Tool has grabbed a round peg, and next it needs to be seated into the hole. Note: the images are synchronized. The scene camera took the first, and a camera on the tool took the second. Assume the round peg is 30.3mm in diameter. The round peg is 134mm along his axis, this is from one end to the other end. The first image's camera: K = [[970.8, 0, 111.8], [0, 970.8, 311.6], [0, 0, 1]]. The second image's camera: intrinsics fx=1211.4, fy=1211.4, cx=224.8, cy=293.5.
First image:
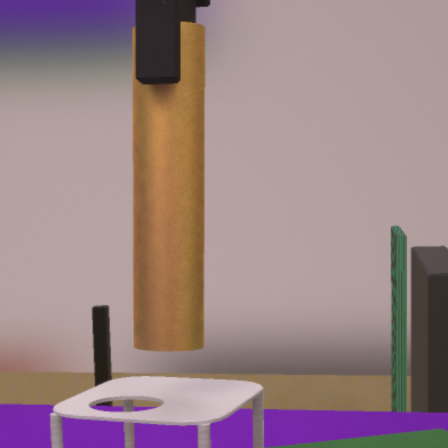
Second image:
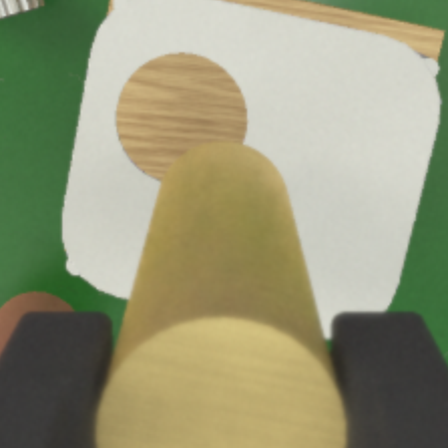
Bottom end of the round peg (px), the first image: (168, 346)
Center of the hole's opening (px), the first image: (126, 403)
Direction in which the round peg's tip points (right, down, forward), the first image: [0.01, 1.00, 0.10]
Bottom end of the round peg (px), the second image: (223, 207)
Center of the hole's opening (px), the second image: (181, 119)
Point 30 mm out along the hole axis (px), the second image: (172, 135)
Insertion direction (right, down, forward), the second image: [0.03, -0.25, 0.97]
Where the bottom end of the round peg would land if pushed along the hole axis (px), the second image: (226, 190)
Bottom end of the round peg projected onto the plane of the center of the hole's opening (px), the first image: (170, 398)
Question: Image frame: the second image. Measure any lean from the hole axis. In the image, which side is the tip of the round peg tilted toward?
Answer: Left
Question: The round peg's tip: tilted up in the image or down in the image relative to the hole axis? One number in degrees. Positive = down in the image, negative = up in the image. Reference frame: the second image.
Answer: -1
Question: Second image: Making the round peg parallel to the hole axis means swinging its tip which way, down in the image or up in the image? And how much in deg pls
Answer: Down, 1°
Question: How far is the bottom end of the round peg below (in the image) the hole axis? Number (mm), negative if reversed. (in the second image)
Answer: 17
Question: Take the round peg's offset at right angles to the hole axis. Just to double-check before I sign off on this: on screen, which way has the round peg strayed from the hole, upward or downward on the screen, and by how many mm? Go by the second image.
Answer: Downward, 17 mm
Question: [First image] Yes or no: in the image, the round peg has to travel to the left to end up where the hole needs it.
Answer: Yes
